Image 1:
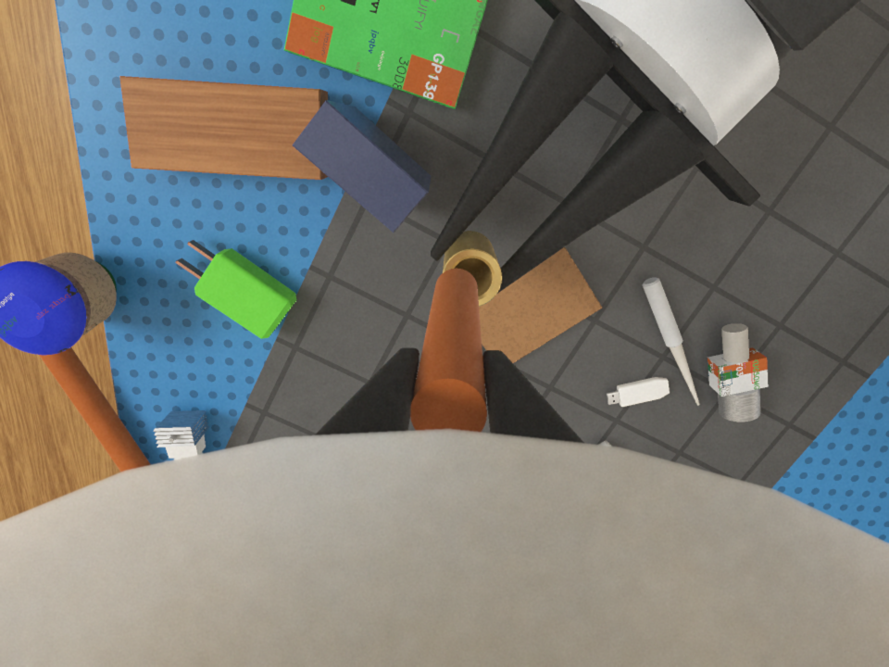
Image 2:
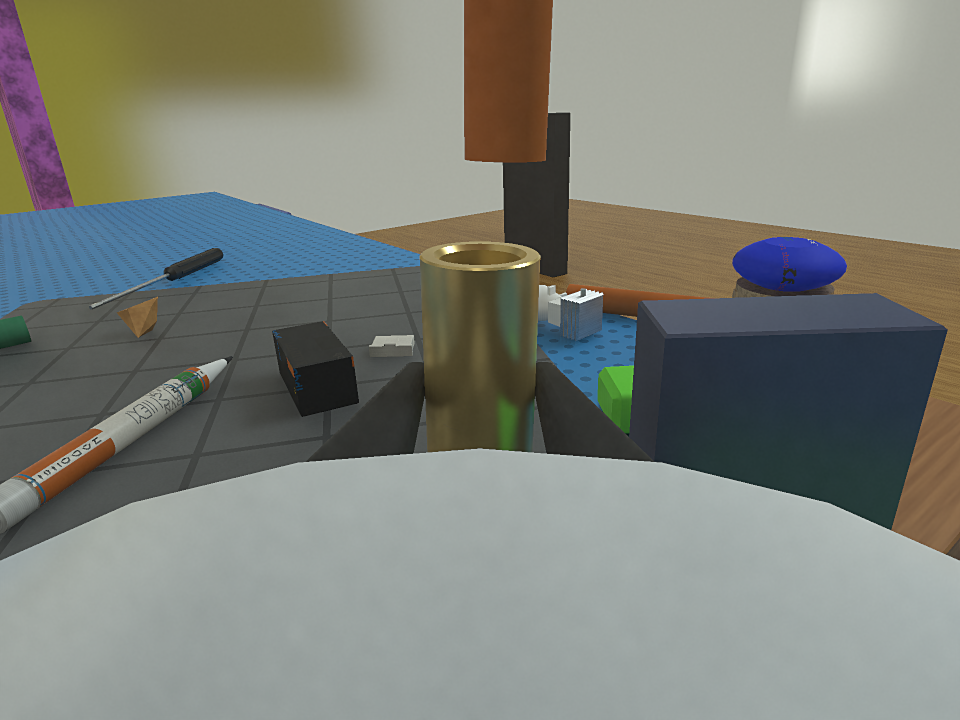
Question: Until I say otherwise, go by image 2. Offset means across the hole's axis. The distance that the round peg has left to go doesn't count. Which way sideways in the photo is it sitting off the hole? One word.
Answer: right
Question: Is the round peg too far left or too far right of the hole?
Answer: right
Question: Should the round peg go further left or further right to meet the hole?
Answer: left
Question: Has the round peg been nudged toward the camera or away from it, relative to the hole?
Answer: Away from it
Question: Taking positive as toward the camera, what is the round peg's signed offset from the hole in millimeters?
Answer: -4 mm
